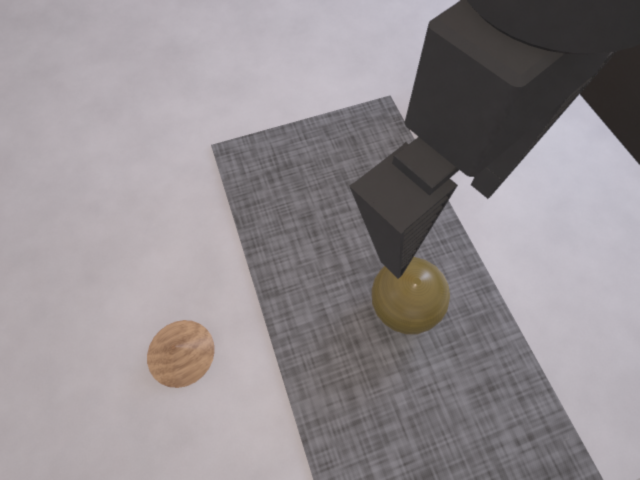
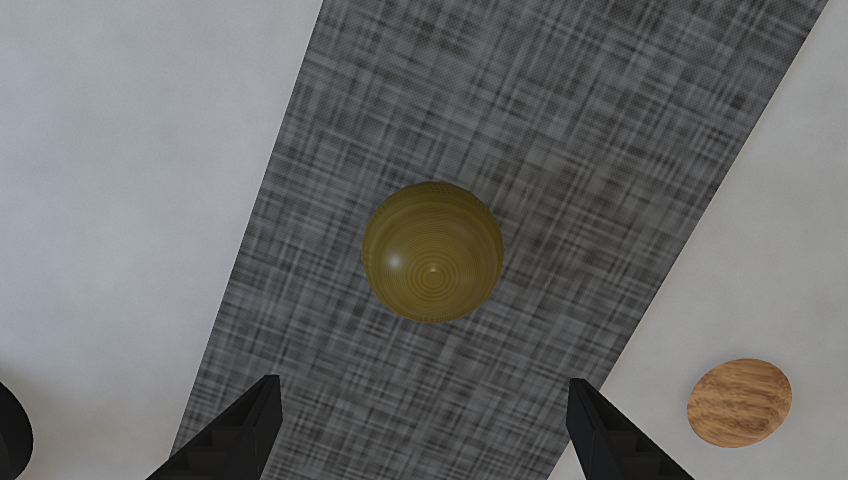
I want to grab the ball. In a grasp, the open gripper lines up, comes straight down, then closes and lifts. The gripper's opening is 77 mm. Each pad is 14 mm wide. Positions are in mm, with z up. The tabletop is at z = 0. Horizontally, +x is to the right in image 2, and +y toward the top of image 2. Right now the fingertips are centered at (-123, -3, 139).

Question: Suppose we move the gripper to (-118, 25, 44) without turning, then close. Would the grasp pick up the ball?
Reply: No

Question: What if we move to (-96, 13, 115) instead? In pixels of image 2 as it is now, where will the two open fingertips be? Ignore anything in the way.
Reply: (385, 307) and (641, 310)

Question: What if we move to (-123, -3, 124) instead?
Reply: (293, 369) and (555, 372)

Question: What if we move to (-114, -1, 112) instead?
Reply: (328, 344) and (574, 347)

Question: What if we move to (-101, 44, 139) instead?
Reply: (355, 231) and (671, 234)

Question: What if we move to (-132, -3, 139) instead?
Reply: (245, 398) and (532, 401)

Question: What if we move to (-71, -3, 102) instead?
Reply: (464, 335) and (698, 338)
